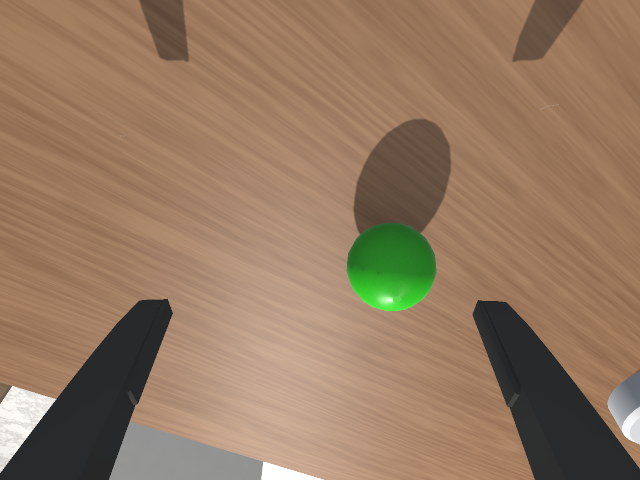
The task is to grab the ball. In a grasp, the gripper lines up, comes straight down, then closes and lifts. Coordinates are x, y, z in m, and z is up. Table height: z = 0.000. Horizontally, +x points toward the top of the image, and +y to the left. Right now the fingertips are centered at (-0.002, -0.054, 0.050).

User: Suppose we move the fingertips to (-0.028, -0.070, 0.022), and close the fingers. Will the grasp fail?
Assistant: Yes.
